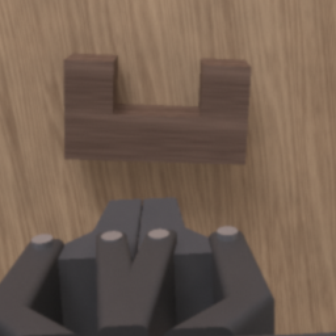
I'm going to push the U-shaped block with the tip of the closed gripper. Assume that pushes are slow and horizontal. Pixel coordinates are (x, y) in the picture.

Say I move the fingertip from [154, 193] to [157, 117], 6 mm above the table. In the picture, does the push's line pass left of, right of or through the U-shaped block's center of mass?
Through it

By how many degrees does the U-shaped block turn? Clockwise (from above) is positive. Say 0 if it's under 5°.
0
